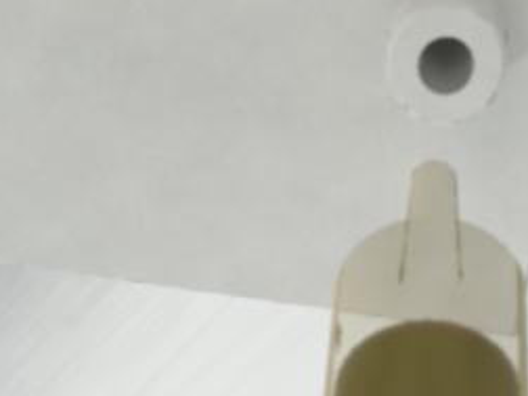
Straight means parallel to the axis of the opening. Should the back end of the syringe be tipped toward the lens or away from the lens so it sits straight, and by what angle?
Toward the lens, 8°
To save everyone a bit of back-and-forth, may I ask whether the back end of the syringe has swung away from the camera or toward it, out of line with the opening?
Away
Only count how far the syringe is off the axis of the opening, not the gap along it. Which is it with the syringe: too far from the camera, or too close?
Too far from the camera, 0.9 mm.
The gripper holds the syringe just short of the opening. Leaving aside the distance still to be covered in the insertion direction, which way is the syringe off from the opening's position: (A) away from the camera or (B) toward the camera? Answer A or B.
A
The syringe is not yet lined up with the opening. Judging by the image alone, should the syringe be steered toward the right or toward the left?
Toward the right
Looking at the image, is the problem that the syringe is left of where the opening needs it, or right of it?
It's left of it.
